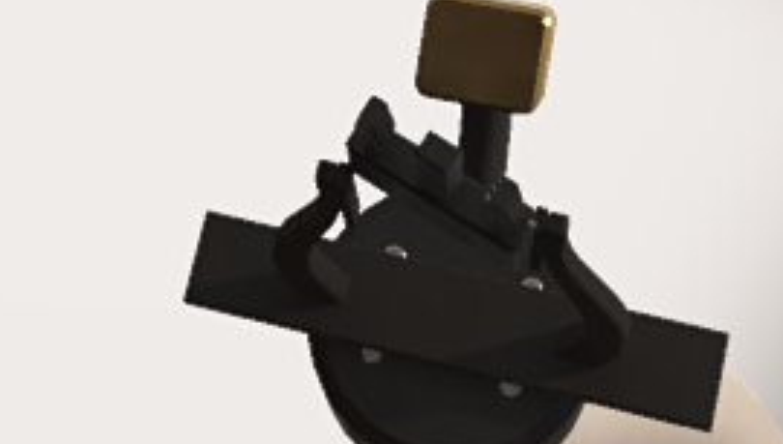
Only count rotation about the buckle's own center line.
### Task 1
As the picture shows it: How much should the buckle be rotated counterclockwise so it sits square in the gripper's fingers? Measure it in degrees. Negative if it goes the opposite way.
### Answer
+20

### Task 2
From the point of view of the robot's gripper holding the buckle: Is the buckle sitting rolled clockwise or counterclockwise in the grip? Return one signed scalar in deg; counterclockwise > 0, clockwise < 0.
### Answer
+20

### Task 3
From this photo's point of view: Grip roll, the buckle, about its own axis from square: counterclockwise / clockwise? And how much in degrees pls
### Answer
clockwise, 20°
